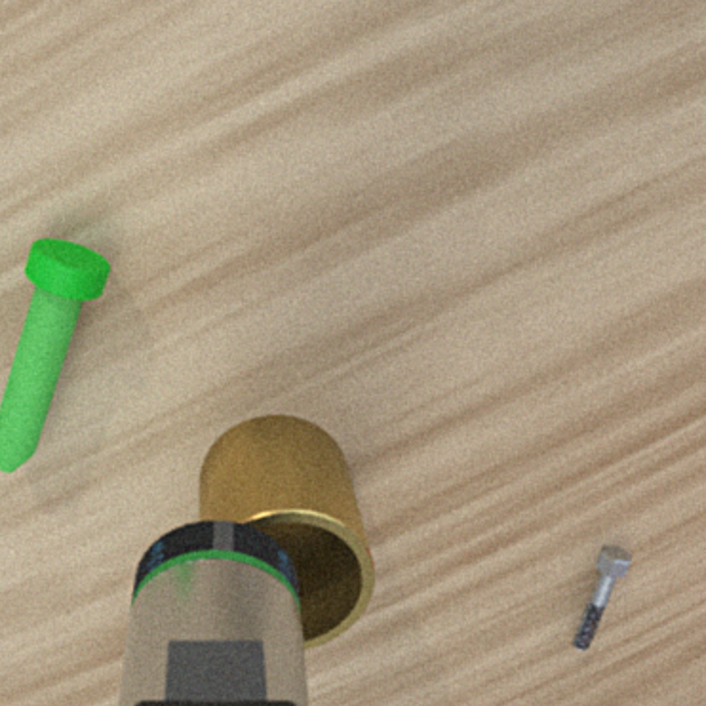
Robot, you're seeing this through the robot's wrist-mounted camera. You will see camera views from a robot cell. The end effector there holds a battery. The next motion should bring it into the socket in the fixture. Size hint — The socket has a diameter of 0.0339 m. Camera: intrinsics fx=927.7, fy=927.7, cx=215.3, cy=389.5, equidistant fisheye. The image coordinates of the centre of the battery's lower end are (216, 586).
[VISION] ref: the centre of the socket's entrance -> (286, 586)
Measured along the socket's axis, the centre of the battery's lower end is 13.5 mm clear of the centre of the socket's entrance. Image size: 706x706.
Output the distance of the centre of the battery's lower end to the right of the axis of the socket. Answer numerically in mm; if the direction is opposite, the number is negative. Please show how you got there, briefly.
Tip at (216, 586), socket at (286, 586)
Gap along the axis ≈ 13.5 mm
Pushed straight in, it lands at (215, 549)
Its miss has a component of 68.5 px to the left
Scale that way ≈ 4.6 px/mm
Offset = 68.5 / 4.6 = 14.9 mm
Final answer: -14.9
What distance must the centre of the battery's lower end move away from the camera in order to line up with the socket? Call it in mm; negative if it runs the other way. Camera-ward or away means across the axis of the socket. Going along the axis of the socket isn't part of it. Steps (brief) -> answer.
Tip at (216, 586), socket at (286, 586)
Gap along the axis ≈ 13.5 mm
Pushed straight in, it lands at (215, 549)
Its miss has a component of 42.1 px nearer to the camera
Scale that way ≈ 3.73 px/mm
Offset = 42.1 / 3.73 = 11.3 mm
Final answer: 11.3
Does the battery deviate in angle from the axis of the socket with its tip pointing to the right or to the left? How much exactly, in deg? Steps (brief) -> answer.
Tip at (216, 586)
10 mm back along its center line: (215, 617)
If it were straight, that would be at (216, 616)
The difference has a component of 1.1 px to the left
At about 5.17 px/mm, that's 1.1 / 5.17 = 0.2 mm
Its rear end leans asin(0.2 / 10) = 1° that way, so its tip points to the right
Final answer: 1 degree right
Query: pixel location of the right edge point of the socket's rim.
(362, 580)
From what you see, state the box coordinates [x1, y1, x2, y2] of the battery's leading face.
[135, 519, 297, 646]
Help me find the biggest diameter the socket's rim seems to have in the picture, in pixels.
152
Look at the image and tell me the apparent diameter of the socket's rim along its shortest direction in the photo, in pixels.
121
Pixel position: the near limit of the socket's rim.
(284, 522)
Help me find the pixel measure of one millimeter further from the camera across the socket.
3.6
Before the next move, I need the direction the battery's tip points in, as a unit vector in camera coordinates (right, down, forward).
[0.01, -0.44, 0.90]
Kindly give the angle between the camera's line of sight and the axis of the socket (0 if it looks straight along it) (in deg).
37
